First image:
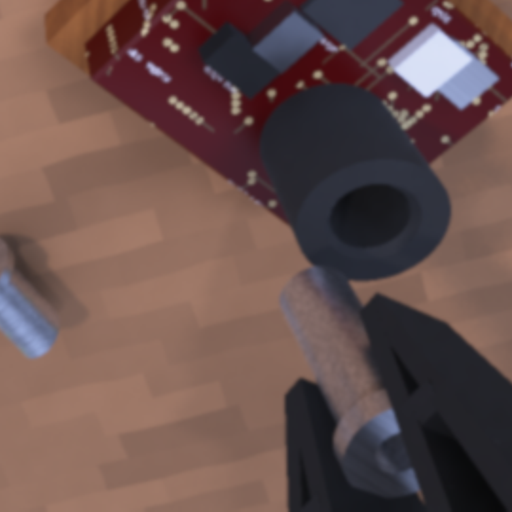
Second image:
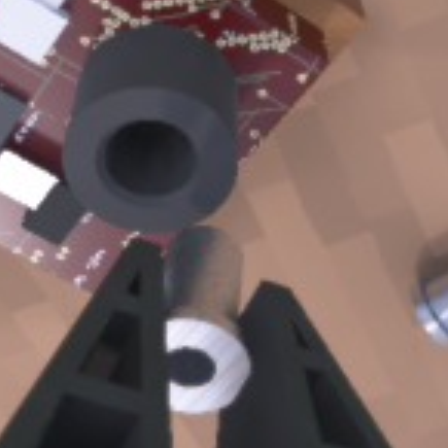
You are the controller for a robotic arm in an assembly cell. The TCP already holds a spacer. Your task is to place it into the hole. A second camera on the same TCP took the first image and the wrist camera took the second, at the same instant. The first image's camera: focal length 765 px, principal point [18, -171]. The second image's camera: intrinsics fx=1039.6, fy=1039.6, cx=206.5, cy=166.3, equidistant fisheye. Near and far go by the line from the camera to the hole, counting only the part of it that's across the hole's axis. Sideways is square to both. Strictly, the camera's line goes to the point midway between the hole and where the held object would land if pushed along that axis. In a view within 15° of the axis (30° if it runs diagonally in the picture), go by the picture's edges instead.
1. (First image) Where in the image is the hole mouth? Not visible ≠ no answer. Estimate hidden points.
[373, 222]

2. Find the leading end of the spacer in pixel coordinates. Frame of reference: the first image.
[314, 296]

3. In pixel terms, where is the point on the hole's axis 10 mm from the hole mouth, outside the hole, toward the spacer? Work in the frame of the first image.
[410, 288]

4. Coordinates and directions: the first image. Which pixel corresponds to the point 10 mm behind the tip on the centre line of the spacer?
[355, 368]

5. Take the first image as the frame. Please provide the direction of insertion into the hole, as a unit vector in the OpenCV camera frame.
[-0.01, -0.31, 0.95]

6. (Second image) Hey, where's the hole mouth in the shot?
[149, 163]

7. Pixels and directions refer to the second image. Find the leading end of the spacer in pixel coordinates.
[204, 258]

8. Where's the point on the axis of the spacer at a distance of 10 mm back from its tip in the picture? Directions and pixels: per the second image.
[196, 311]

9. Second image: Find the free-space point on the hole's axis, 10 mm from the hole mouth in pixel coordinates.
[144, 216]

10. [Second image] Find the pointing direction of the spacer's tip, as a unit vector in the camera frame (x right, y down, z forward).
[0.08, -0.50, 0.86]

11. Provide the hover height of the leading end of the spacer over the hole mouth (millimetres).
6.3

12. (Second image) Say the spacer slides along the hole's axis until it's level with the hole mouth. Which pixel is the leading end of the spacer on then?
[204, 225]

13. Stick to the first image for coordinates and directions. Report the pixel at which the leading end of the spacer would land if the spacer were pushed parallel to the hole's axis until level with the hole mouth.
[297, 254]

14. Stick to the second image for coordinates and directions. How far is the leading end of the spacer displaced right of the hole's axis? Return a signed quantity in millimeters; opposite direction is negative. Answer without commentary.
7.0

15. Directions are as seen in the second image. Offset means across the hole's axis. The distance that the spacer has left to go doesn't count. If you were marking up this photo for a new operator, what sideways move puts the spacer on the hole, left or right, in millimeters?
Left, 7.0 mm

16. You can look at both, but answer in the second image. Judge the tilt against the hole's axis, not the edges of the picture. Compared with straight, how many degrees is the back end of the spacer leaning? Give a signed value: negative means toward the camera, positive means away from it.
-4°

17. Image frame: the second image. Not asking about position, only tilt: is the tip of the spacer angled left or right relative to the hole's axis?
Right

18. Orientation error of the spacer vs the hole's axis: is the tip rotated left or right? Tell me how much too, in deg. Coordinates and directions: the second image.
4° right

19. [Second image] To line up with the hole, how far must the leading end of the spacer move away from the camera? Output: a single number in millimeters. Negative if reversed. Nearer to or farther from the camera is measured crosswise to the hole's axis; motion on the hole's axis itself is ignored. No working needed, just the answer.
-8.6

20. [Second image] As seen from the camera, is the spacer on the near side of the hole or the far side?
far
